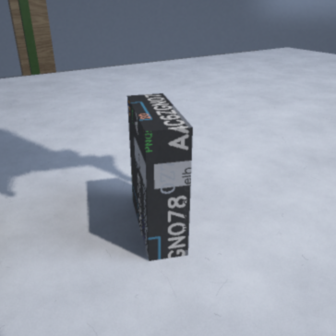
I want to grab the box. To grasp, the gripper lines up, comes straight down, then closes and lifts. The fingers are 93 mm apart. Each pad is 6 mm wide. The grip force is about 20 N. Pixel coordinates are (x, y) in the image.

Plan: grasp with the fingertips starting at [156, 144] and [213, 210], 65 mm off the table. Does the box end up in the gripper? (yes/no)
no
